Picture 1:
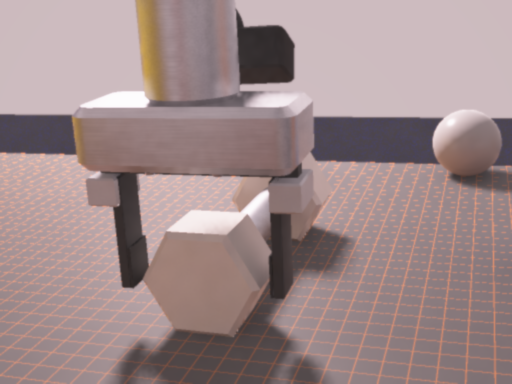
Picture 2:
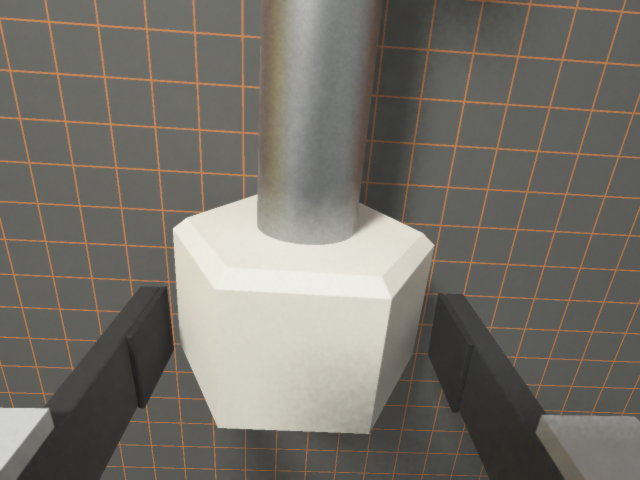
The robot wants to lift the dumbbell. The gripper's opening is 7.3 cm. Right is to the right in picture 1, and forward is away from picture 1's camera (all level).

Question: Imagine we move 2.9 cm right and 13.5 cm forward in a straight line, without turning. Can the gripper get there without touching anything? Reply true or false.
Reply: false
